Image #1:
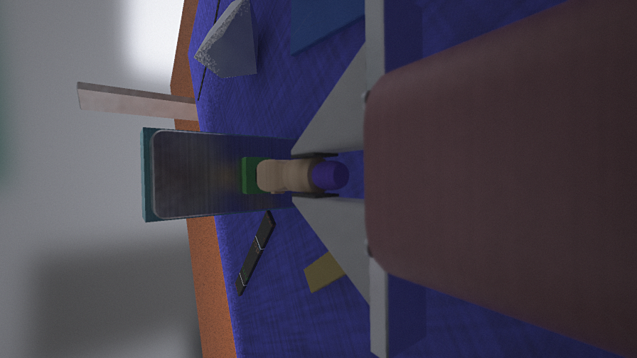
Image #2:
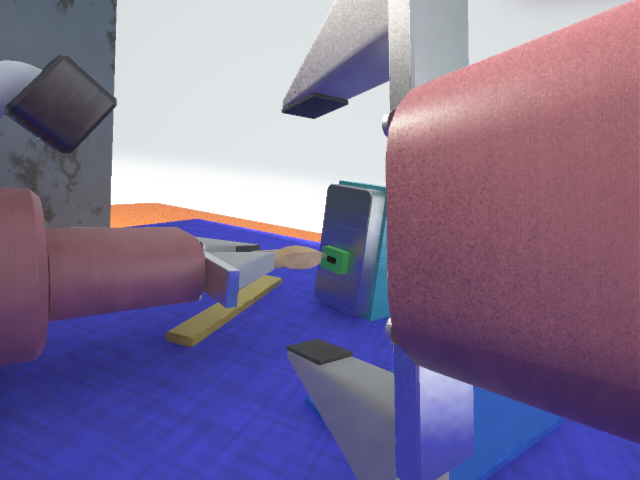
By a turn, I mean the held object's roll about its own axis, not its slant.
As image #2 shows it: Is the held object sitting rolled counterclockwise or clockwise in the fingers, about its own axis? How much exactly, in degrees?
0°
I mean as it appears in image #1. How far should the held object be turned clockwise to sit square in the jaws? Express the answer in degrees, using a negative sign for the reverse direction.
0
